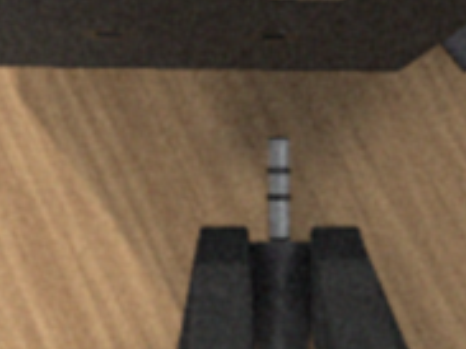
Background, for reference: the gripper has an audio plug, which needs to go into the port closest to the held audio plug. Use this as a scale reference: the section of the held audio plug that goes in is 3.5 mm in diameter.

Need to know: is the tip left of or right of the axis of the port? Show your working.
Tip at (278, 137), port at (271, 36)
Gap along the axis ≈ 13.9 mm
Pushed straight in, it lands at (277, 39)
Its miss has a component of 5.9 px right
Scale that way ≈ 7.12 px/mm
Offset = 5.9 / 7.12 = 0.8 mm
=> right
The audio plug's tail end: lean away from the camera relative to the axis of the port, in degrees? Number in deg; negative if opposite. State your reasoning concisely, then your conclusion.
If it were straight, the audio plug would be seen about 84° from end-on
It's seen about 84° from end-on
Its tail end leans 84 - 84 = 0°
=> 0
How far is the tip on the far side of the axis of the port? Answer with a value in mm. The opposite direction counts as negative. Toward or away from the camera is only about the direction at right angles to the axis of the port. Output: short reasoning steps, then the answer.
Tip at (278, 137), port at (271, 36)
Gap along the axis ≈ 13.9 mm
Pushed straight in, it lands at (277, 39)
Its miss has a component of 3.2 px farther from the camera
Scale that way ≈ 1.5 px/mm
Offset = 3.2 / 1.5 = 2.1 mm
=> 2.1
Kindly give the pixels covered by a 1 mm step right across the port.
7.2
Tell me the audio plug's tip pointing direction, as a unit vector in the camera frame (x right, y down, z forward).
[0.00, -0.98, 0.19]
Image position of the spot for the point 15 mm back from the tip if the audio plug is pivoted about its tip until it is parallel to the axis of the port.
(279, 248)
